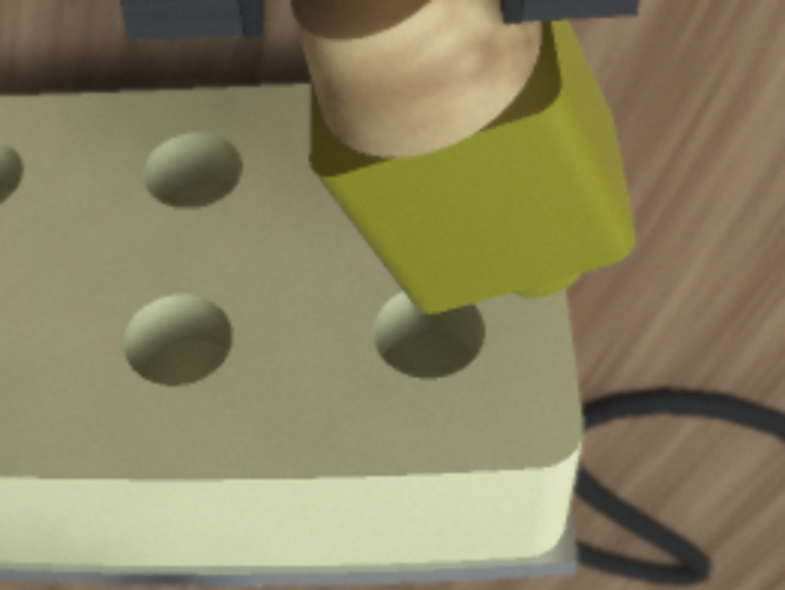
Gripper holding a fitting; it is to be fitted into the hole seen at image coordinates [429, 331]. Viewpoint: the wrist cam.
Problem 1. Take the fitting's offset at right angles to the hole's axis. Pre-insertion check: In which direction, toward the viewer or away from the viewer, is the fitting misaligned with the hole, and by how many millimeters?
Away from the viewer, 3.6 mm
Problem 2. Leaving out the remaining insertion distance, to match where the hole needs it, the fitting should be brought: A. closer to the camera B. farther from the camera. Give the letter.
A
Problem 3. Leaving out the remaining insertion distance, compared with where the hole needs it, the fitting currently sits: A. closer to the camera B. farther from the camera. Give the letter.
B
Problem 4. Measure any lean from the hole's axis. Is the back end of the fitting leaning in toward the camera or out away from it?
toward
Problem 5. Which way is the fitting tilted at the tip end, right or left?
Right
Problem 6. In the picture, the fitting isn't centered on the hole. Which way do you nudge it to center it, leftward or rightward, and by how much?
Leftward, 13.2 mm
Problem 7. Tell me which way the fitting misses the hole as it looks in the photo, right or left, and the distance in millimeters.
Right, 13.2 millimeters
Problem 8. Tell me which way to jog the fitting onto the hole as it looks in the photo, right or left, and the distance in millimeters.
Left, 13.2 millimeters
